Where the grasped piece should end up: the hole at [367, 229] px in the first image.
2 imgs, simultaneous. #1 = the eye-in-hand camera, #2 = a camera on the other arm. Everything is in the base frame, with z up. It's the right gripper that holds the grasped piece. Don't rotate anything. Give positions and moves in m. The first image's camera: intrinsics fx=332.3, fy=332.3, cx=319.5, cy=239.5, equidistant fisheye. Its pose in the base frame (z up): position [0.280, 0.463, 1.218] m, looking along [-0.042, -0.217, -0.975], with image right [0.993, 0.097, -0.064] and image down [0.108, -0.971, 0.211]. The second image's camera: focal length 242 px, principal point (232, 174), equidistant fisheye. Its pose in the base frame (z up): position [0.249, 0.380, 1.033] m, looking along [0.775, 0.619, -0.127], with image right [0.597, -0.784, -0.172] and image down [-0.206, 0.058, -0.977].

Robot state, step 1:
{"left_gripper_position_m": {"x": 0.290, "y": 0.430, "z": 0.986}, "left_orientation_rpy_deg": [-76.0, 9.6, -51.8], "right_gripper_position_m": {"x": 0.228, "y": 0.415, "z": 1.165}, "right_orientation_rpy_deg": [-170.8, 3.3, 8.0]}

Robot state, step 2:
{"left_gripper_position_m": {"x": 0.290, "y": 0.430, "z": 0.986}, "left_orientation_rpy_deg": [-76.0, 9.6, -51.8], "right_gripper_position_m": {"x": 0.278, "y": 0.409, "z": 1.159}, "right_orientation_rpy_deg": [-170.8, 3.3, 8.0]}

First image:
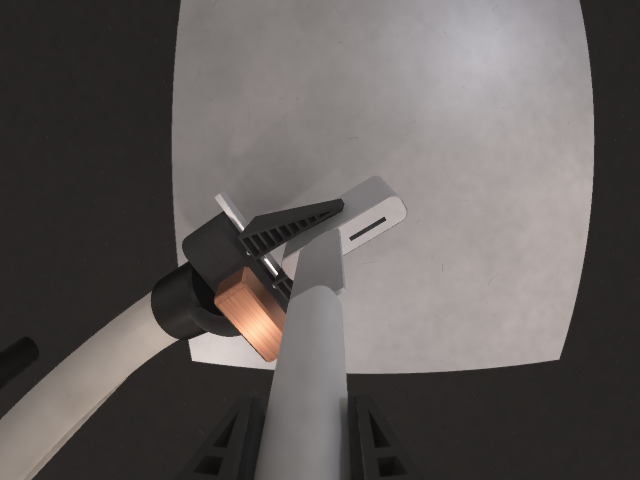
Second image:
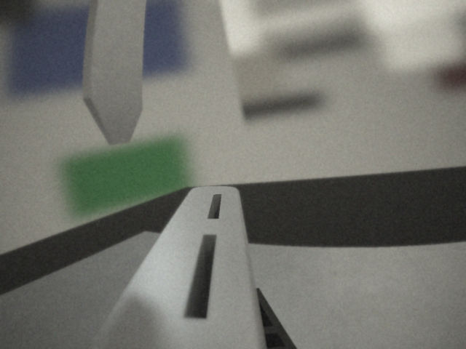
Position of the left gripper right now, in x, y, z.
{"x": 0.290, "y": 0.430, "z": 0.986}
